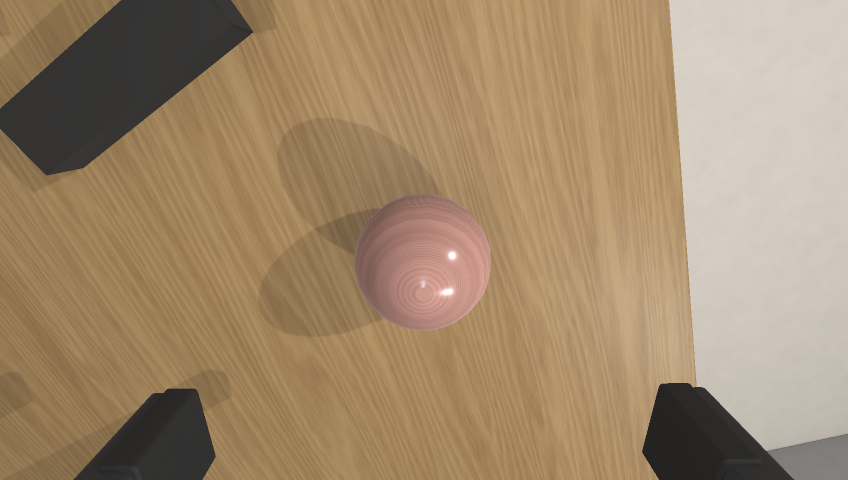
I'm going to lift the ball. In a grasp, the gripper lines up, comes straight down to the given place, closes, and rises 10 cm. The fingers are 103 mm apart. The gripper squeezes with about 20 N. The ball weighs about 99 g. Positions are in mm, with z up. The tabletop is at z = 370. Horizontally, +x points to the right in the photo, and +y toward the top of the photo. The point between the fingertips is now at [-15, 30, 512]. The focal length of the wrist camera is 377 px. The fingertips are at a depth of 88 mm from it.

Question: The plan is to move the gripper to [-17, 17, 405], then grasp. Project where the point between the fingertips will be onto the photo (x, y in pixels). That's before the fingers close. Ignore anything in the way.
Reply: [420, 272]

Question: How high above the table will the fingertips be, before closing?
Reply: 35 mm

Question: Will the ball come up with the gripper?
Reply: Yes

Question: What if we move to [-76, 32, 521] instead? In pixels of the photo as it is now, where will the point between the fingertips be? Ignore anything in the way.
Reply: [136, 448]

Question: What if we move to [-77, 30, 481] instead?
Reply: [228, 342]
